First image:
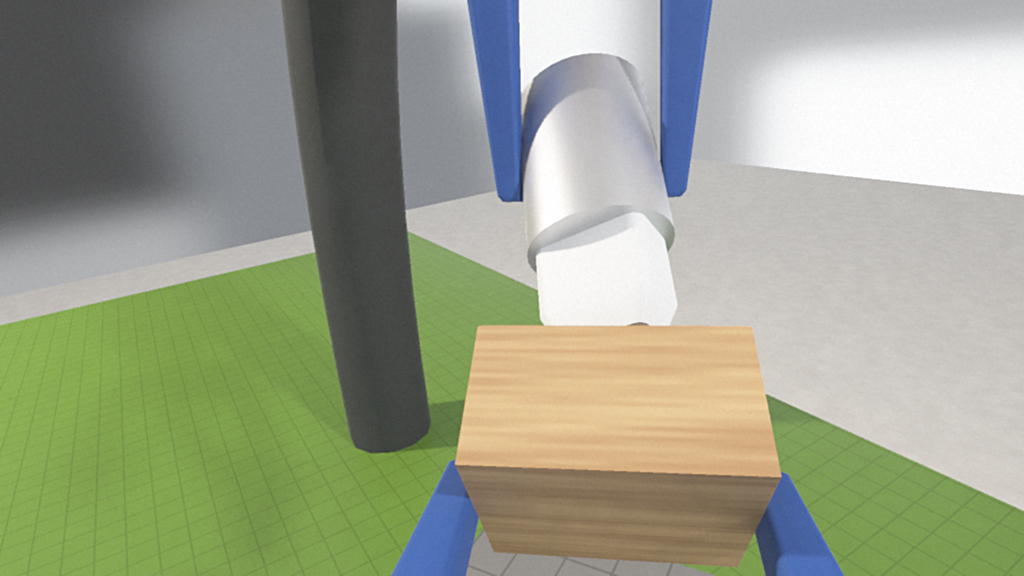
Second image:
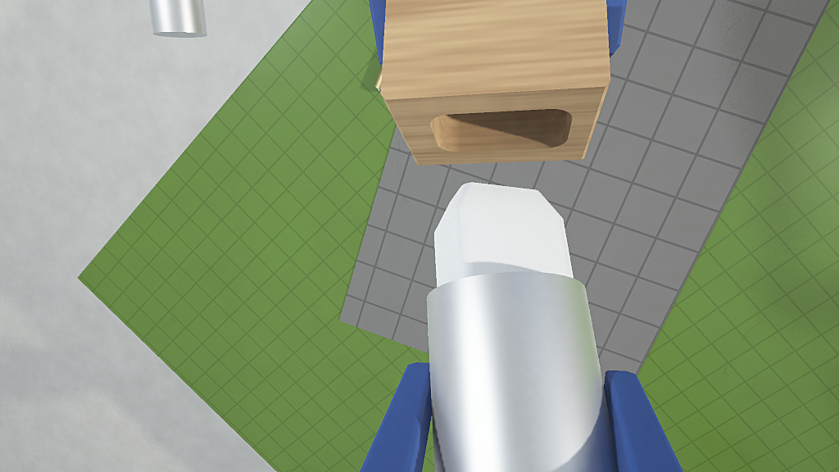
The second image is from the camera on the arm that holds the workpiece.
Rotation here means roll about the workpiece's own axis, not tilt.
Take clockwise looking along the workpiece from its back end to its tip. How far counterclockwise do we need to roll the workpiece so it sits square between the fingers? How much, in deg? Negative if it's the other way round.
26

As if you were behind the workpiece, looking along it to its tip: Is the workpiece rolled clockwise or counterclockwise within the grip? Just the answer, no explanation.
Clockwise

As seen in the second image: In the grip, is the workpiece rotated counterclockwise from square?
No
